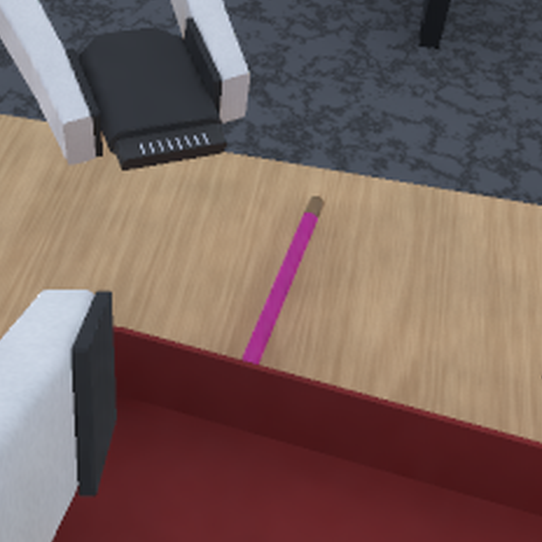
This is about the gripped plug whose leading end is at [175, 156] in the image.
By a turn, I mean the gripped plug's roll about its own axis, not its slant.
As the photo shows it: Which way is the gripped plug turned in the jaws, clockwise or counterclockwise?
Clockwise

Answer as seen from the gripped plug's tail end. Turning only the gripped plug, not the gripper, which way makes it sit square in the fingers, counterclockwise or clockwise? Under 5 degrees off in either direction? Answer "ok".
Clockwise

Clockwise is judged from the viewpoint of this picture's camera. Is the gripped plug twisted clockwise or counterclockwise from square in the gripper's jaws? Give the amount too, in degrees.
Clockwise, 10 degrees
